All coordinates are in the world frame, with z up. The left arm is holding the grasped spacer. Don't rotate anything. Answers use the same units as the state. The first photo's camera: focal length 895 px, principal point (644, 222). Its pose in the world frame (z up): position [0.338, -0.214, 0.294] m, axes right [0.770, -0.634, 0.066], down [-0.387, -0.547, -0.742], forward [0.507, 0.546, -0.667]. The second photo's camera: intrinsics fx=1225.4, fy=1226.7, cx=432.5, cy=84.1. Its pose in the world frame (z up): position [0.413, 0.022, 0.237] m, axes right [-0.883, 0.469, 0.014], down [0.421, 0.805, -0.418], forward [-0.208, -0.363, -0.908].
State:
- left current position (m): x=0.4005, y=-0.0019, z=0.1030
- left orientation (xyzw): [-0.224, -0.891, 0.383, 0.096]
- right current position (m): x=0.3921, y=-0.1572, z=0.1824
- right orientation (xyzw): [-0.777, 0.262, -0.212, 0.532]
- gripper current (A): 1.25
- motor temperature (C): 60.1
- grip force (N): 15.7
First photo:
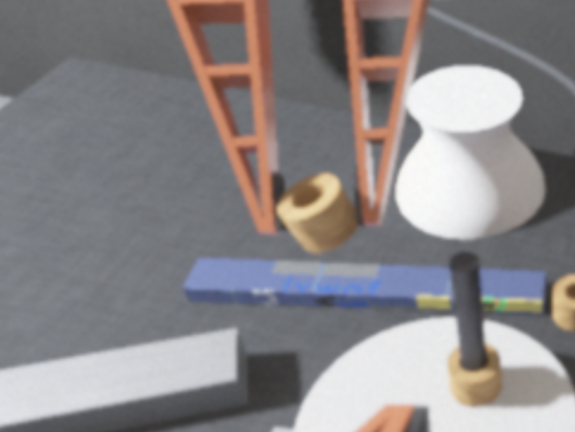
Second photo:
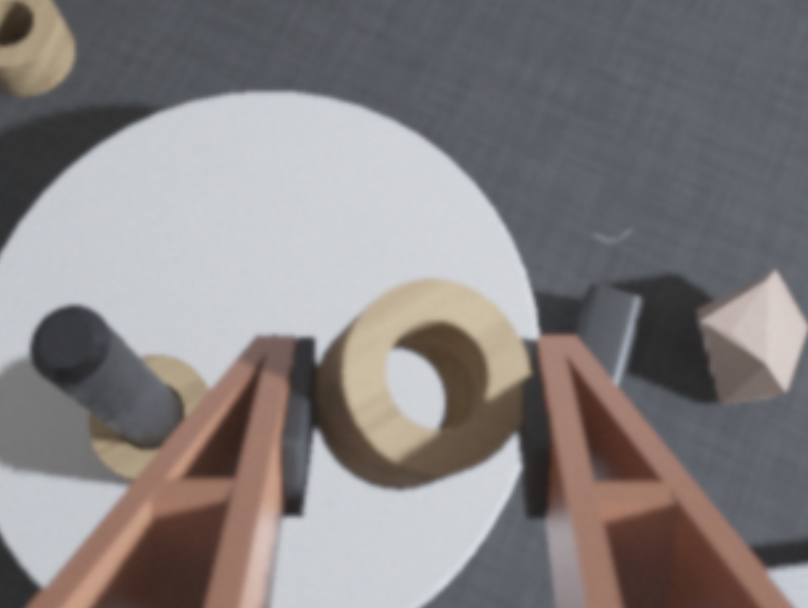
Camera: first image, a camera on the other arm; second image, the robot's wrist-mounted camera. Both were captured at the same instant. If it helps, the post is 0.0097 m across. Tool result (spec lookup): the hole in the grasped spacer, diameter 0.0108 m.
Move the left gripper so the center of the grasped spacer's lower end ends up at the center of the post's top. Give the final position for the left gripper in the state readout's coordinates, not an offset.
x=0.4316, y=-0.0280, z=0.0937
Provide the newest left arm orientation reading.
[-0.224, -0.891, 0.383, 0.096]
